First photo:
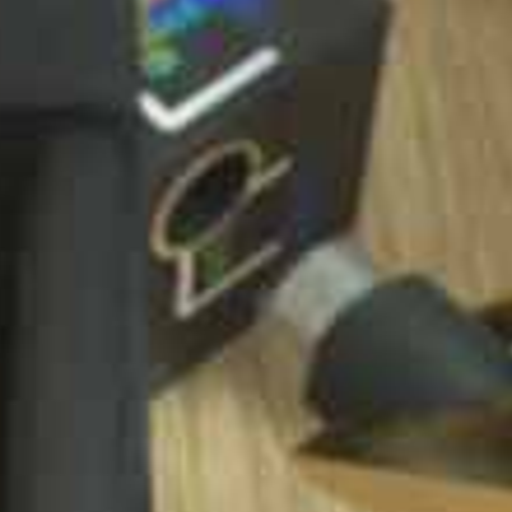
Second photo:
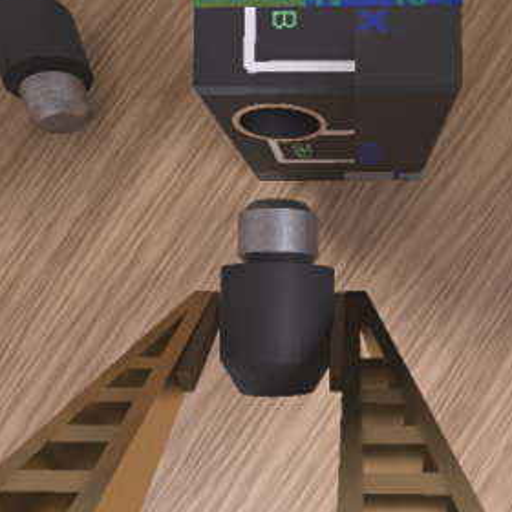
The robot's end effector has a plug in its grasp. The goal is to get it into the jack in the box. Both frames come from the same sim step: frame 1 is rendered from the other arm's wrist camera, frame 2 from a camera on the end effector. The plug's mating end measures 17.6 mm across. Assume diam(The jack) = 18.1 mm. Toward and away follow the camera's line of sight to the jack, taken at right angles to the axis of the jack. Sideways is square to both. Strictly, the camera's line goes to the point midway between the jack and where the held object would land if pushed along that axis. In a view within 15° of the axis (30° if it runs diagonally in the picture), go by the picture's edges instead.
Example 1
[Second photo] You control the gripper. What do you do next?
It's lined up and straight, so push it straight in.
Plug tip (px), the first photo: (294, 278)
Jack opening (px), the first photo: (207, 200)
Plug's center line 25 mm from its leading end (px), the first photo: (425, 395)
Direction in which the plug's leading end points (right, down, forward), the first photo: [-0.65, -0.59, 0.48]
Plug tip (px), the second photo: (278, 205)
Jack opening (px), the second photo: (280, 124)
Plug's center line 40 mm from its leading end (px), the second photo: (277, 389)
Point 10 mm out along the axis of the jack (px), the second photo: (279, 168)
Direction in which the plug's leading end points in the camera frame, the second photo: [0.00, -1.00, 0.05]
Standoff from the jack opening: 18.1 mm
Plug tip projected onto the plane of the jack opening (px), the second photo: (279, 124)
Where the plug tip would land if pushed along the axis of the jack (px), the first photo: (206, 200)
